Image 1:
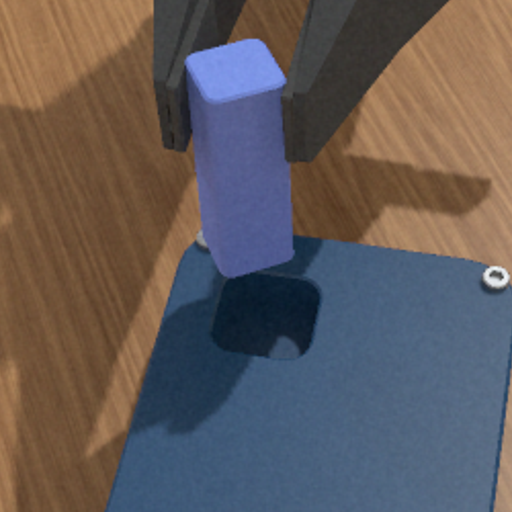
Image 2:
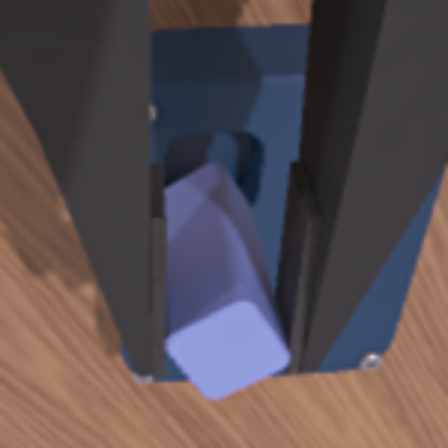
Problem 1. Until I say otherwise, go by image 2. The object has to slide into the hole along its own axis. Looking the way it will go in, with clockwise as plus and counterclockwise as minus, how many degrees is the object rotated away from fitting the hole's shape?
-32°
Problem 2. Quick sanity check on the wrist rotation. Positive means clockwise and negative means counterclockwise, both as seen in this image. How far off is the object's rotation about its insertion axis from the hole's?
-32°
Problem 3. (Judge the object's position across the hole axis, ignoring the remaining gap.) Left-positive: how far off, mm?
3.1 mm
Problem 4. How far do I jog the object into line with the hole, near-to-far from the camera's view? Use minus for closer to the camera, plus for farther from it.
+5.2 mm
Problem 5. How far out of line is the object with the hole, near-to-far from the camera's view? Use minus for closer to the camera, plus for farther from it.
-5.2 mm
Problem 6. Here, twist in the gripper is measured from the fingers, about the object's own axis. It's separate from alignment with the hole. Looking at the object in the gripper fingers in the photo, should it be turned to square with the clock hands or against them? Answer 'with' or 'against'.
with
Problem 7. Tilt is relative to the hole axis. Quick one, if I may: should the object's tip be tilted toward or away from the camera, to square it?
Toward
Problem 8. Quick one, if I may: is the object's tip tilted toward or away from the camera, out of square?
Away
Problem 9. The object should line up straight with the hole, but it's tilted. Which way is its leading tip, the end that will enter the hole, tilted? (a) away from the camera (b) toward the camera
a
